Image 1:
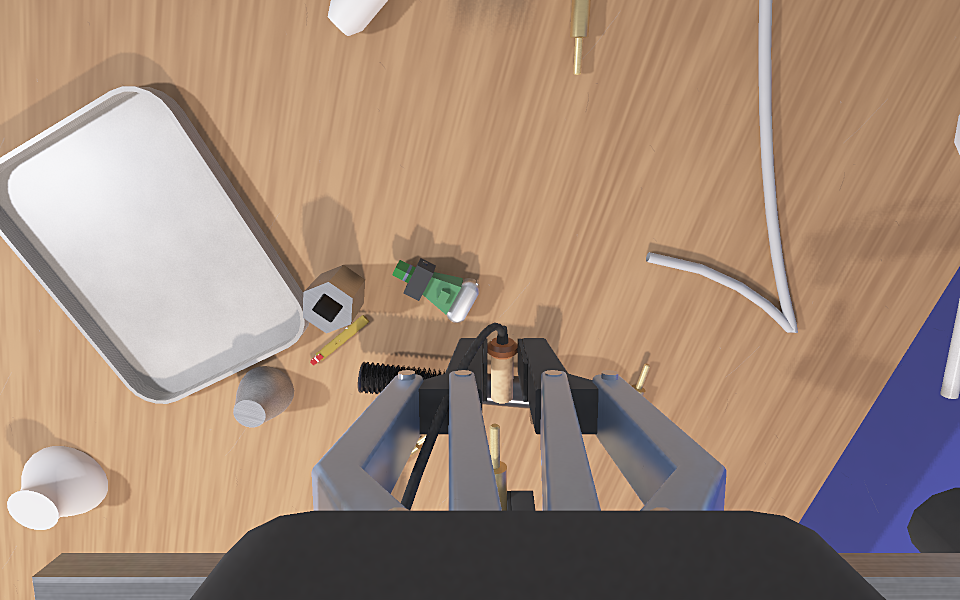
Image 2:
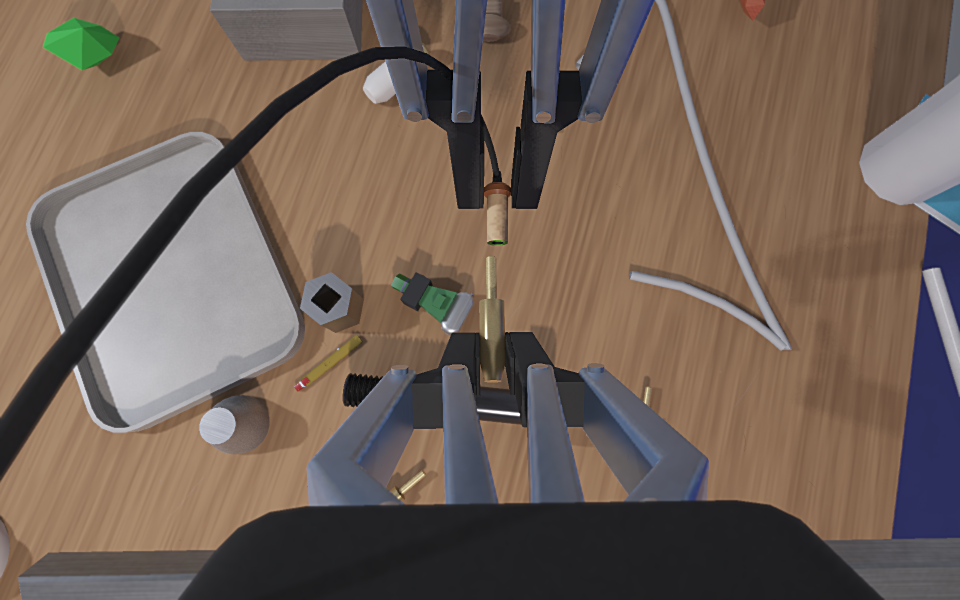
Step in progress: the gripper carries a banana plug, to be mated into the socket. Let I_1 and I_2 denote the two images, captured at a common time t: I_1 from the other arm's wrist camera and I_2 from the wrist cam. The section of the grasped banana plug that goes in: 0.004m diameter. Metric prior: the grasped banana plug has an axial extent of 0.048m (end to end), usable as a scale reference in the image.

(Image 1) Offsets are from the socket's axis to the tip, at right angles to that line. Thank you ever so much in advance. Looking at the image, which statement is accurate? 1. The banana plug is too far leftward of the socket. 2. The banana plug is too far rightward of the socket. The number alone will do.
1

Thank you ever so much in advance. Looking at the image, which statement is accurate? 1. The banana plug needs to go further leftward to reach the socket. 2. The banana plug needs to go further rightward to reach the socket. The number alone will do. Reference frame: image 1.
2

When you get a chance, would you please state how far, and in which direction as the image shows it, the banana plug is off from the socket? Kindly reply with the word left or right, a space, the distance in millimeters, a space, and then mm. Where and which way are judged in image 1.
left 3 mm

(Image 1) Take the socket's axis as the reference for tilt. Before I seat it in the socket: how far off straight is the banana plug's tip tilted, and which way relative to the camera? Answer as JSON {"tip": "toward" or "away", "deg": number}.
{"tip": "away", "deg": 7}

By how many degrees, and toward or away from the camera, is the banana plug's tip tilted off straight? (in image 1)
7 degrees, away from the camera.

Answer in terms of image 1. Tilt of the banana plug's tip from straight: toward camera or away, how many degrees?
Away, 7°

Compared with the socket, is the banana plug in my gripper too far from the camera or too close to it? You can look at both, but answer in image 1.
It's too close to the camera.

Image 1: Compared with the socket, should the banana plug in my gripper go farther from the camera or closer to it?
It should go farther from the camera.
